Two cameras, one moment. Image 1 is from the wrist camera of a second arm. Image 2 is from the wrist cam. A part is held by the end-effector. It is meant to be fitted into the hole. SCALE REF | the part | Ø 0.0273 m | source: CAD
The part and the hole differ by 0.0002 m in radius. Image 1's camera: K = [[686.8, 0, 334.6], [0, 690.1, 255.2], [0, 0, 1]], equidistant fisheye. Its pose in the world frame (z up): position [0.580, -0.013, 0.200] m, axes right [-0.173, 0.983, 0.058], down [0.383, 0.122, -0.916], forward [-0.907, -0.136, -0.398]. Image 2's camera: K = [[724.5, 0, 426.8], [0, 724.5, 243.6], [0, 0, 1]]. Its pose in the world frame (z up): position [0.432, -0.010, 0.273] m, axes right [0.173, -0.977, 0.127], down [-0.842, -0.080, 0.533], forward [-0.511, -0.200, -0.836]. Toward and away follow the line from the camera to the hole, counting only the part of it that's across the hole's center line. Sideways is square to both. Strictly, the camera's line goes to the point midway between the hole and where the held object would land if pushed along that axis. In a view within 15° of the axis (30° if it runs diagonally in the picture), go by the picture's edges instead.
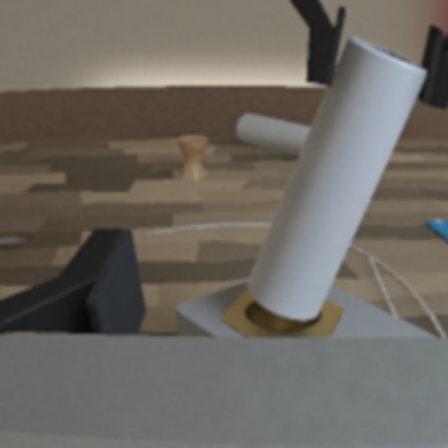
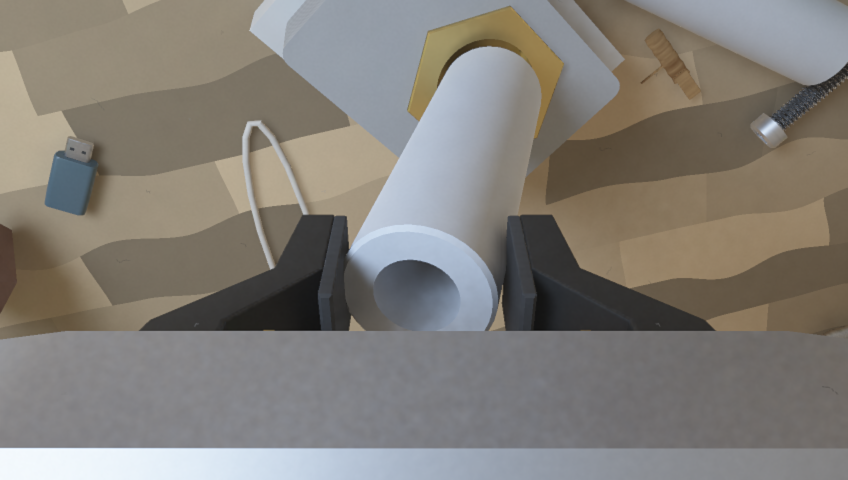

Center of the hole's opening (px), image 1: x=283, y=312
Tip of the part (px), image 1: x=283, y=297
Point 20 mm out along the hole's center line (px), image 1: x=284, y=261
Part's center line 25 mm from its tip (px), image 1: x=309, y=236
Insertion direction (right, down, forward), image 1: [-0.06, 0.92, 0.40]
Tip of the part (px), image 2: x=490, y=96
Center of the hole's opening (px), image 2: x=485, y=88
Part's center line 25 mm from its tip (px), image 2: x=476, y=133
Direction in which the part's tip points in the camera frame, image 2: [0.21, -0.53, 0.82]
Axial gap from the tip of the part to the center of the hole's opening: 6.2 mm
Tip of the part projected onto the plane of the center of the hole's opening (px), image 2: x=486, y=88
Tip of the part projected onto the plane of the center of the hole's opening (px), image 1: x=282, y=312

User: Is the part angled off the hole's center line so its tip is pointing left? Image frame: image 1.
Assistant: Yes

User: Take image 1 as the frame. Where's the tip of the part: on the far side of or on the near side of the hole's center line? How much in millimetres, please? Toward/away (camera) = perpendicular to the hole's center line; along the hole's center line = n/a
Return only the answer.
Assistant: 0.0 mm
